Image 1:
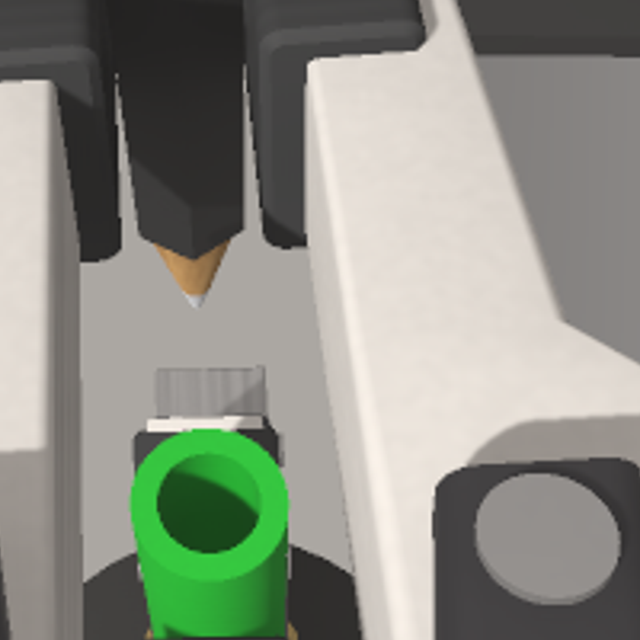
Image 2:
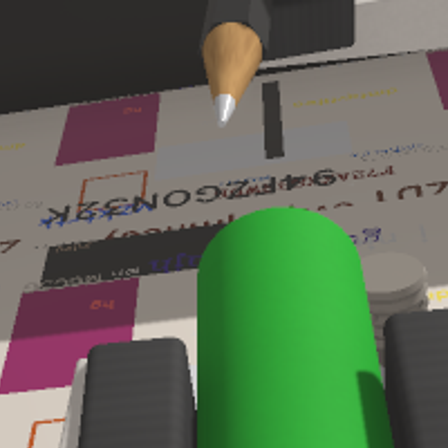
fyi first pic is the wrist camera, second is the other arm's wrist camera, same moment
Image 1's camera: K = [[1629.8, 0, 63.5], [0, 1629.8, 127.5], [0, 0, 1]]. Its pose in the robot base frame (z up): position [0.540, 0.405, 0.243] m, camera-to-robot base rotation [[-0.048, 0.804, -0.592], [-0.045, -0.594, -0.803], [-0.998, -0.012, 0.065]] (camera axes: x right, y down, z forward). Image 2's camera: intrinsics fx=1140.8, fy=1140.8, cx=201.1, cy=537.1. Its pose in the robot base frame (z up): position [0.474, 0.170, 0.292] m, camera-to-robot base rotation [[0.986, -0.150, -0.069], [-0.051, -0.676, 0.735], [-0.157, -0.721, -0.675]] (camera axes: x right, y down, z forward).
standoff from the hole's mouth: 31.5 mm
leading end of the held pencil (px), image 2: (221, 123)
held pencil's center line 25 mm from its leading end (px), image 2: (236, 28)
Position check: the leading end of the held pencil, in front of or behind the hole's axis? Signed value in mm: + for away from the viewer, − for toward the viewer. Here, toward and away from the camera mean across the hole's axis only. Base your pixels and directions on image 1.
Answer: 4.7
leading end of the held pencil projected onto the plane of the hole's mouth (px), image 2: (226, 287)
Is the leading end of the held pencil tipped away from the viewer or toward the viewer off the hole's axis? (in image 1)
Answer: away
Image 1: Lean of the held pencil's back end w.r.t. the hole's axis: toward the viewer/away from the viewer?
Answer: toward
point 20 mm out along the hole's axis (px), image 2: (269, 170)
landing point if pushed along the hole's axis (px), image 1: (208, 454)
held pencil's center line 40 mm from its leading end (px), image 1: (177, 41)
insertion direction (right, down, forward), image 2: [0.00, 0.72, -0.69]
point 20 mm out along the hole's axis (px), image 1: (202, 417)
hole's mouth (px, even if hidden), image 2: (279, 281)
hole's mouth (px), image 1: (208, 502)
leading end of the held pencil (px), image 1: (196, 303)
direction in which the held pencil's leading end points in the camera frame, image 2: [-0.08, 0.72, -0.68]
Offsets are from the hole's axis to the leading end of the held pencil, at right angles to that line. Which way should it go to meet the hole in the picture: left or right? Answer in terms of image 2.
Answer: Right
